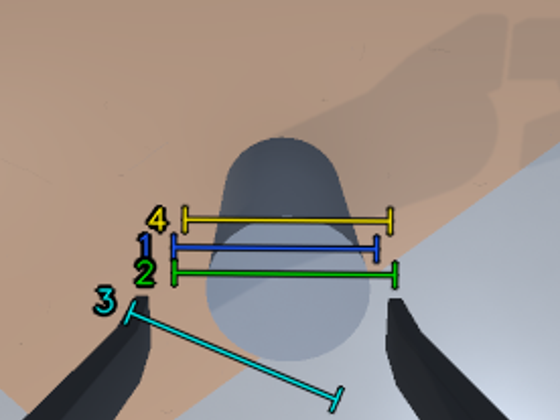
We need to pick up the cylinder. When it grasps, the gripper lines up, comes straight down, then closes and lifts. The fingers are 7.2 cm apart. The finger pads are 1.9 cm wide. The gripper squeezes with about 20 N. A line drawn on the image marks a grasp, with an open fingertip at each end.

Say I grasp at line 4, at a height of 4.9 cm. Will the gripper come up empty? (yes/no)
no
